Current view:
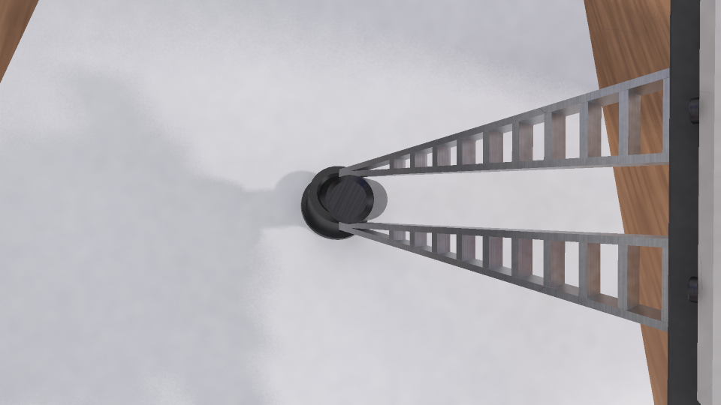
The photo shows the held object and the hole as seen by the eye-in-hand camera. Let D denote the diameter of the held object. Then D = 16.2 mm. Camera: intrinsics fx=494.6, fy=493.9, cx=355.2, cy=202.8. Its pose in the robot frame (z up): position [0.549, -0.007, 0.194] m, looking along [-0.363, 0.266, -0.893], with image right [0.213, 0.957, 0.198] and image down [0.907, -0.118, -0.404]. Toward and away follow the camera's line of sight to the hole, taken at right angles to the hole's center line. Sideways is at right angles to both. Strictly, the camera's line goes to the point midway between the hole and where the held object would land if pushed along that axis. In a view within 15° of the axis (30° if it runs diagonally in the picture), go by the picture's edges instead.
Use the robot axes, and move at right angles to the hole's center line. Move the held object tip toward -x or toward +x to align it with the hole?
-x
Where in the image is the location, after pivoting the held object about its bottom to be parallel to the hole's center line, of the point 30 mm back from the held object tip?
(387, 164)
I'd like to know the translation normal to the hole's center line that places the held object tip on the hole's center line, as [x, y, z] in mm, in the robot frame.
[-6.0, -9.2, 0.0]
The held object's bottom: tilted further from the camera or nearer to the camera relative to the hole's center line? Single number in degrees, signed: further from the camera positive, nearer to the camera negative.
32
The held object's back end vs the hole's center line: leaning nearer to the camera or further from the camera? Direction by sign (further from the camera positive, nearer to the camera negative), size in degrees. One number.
-32
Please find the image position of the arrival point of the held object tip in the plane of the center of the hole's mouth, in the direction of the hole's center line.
(365, 204)
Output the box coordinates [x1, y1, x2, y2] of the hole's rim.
[319, 175, 361, 213]
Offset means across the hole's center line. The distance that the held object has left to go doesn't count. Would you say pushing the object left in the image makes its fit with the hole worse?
No
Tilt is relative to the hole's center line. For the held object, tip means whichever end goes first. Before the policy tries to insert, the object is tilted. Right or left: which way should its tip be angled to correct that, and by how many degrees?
Left, 10 degrees
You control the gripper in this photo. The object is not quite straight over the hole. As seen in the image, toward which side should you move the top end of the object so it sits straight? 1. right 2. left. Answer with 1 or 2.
1
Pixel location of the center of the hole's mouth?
(340, 194)
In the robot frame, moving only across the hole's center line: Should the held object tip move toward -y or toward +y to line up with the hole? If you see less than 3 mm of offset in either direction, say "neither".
-y
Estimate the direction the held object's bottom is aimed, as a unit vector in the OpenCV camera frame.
[0.19, -0.01, 0.98]
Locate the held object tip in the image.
(368, 199)
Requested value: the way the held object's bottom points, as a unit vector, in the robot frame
[-0.32, 0.44, -0.84]
